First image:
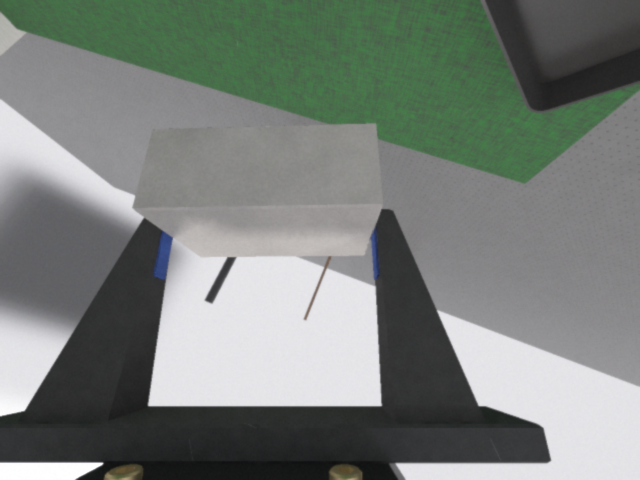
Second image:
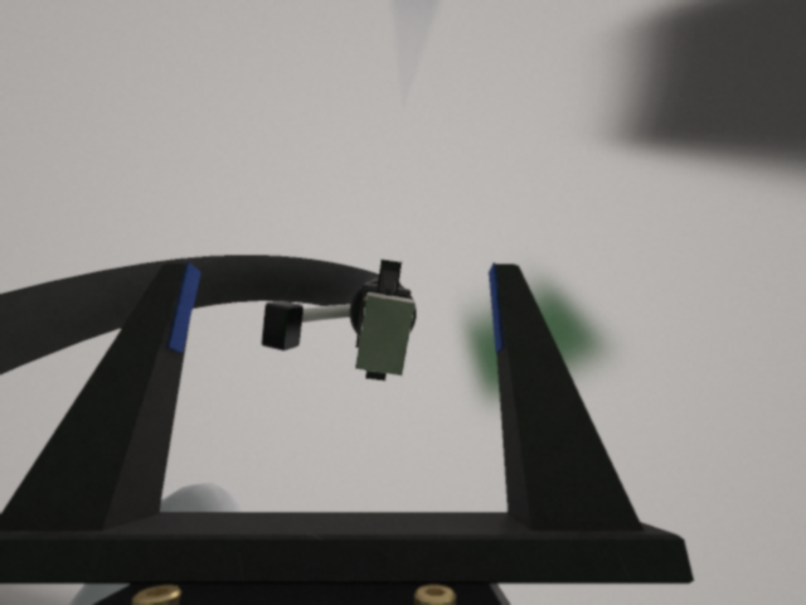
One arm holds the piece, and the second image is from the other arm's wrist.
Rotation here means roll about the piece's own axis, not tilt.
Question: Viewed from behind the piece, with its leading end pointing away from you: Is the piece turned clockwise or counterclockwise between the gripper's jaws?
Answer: Counterclockwise

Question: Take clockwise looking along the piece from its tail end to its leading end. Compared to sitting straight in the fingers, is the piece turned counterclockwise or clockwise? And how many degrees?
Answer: Counterclockwise, 2°

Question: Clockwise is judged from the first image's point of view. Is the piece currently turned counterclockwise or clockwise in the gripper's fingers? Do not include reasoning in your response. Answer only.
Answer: Counterclockwise

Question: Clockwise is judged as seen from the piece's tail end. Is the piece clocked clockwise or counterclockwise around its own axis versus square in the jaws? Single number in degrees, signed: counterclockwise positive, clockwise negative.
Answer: +2

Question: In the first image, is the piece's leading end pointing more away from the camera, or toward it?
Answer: Away
